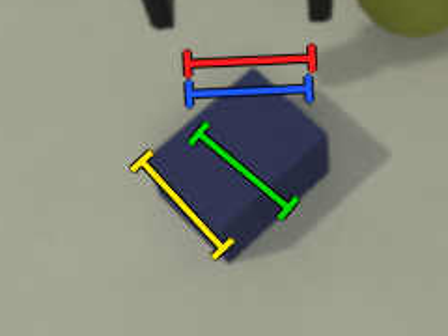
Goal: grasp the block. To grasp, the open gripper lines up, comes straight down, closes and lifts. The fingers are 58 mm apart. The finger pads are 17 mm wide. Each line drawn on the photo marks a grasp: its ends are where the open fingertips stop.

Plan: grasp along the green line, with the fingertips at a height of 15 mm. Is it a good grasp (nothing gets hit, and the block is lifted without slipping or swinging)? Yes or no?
Yes
